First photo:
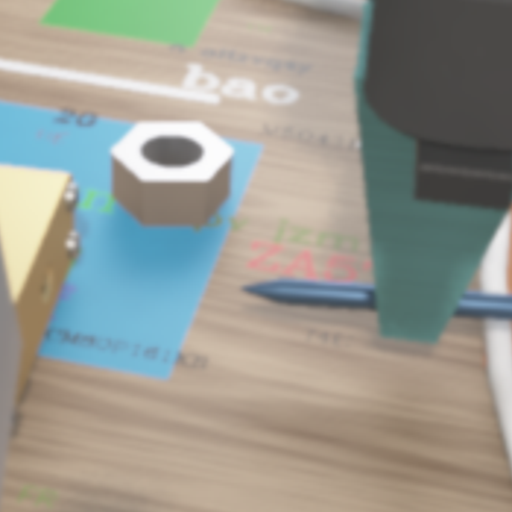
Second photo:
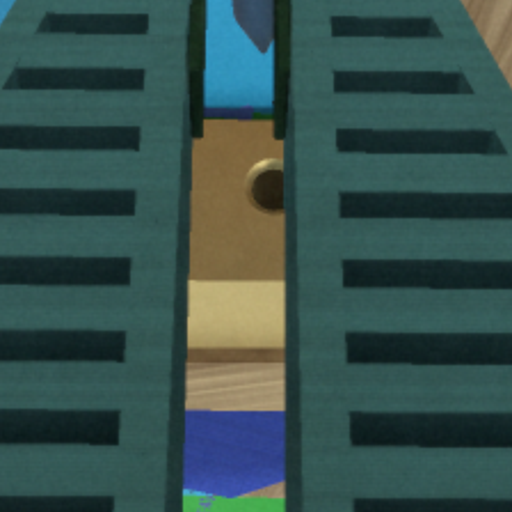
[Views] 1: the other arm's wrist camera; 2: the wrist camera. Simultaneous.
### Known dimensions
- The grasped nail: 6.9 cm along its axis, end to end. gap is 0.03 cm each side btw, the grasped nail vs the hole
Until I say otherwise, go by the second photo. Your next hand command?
Tilt the grasped nail's back end 4 degrees right, pivoting on its tip. Shift the grasped nail 2 mm right and 3 mm to the far side. Then guide it straight in.
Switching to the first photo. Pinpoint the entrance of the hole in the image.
(47,283)
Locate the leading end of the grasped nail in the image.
(241,288)
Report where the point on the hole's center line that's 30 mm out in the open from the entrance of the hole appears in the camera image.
(186,300)
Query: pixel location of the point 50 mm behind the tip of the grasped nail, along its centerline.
(477,305)
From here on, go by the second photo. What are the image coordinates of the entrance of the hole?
(274,186)
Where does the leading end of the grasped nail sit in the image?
(263,50)
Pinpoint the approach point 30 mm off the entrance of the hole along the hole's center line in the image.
(280,76)
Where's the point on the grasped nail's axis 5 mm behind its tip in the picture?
(260,27)
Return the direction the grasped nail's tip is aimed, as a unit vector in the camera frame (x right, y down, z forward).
[0.06, 0.59, 0.81]
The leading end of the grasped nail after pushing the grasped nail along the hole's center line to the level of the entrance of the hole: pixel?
(257,206)
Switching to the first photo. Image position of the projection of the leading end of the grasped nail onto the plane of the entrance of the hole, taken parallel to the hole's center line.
(49,265)
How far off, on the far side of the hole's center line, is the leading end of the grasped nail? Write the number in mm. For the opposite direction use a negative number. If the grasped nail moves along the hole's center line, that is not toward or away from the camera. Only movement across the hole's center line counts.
0
